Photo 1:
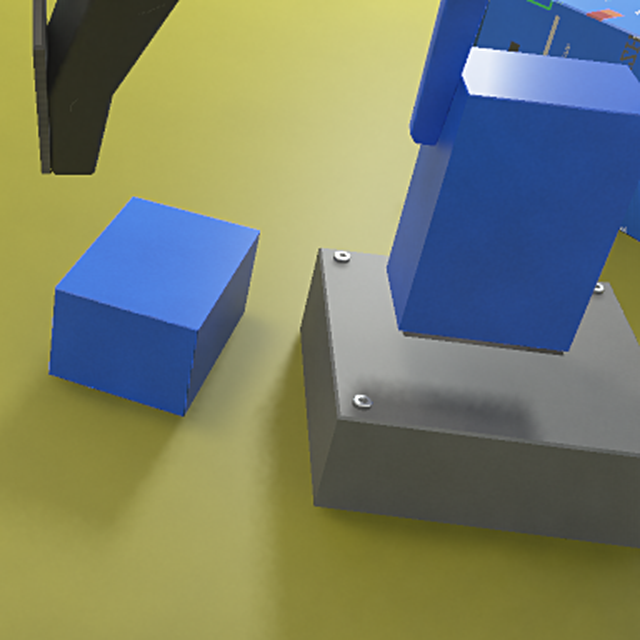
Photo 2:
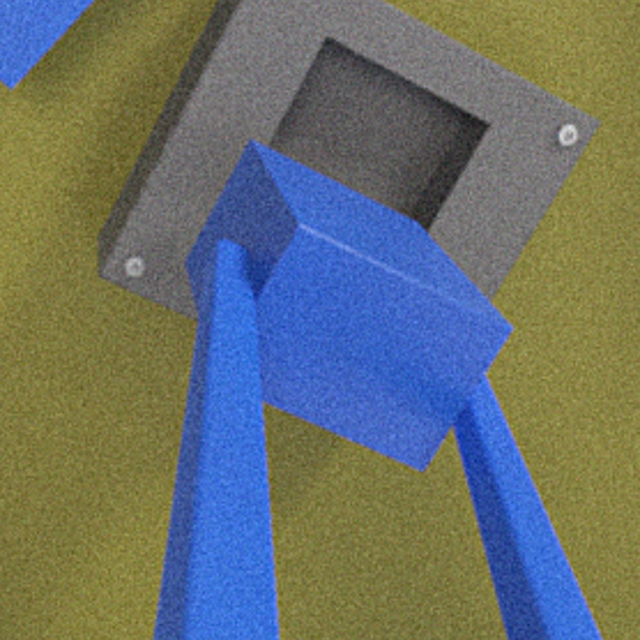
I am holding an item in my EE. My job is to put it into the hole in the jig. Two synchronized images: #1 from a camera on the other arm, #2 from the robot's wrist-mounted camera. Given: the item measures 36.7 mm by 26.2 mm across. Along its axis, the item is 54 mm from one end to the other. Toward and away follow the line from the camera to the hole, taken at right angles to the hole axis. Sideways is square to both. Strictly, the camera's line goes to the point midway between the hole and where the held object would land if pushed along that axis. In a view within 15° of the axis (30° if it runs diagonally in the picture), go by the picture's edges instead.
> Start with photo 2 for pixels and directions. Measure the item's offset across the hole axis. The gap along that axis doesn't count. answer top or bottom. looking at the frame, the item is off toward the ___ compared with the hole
bottom

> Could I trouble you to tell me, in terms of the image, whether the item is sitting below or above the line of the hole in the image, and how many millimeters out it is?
Below, 15.3 mm

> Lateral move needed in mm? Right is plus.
16.9 mm
